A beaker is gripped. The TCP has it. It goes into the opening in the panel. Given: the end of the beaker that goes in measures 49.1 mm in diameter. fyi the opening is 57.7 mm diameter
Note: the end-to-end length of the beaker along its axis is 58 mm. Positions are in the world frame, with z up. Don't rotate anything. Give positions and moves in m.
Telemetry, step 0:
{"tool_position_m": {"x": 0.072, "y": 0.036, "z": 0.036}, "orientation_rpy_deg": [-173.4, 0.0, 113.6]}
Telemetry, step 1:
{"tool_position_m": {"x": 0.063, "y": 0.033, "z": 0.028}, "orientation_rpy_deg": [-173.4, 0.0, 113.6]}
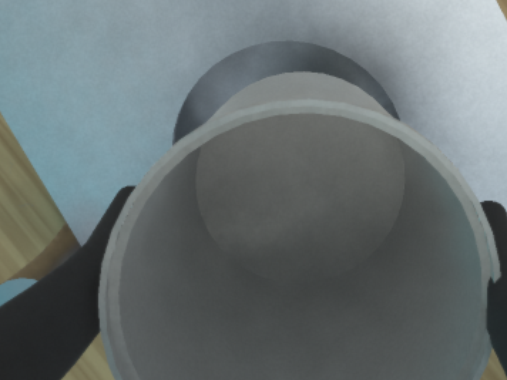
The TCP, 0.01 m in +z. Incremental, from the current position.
{"x": 0.000, "y": 0.000, "z": 0.010}
